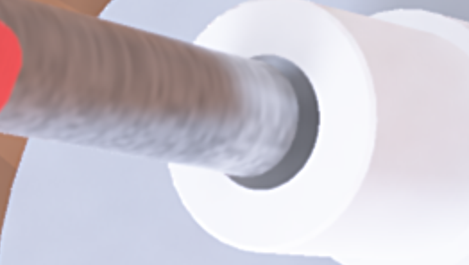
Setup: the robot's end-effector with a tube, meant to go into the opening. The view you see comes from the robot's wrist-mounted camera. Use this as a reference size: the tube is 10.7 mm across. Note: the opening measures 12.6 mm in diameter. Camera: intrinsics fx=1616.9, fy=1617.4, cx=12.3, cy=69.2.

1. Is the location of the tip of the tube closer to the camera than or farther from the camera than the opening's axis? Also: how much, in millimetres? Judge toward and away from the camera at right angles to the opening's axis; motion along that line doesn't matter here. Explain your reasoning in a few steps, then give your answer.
Tip at [249, 118], opening at [262, 122]
Gap along the axis ≈ 1.0 mm
Pushed straight in, it lands at [255, 119]
Its miss has a component of 6.7 px farther from the camera
Scale that way ≈ 8.85 px/mm
Offset = 6.7 / 8.85 = 0.8 mm
=> farther, 0.8 mm
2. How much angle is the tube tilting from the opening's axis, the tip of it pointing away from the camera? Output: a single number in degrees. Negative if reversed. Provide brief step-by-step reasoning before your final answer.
If it were straight, the tube would be seen about 37° from end-on
It's seen about 37° from end-on
Its rear end leans 37 - 37 = 0°
=> 0
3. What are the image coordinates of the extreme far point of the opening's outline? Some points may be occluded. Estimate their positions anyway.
[208, 113]
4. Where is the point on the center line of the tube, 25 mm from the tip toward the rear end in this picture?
[65, 77]
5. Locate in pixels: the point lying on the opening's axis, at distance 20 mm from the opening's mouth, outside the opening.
[120, 99]
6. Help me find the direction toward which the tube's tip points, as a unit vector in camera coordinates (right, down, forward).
[0.70, 0.16, 0.70]
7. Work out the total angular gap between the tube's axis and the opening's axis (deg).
2°
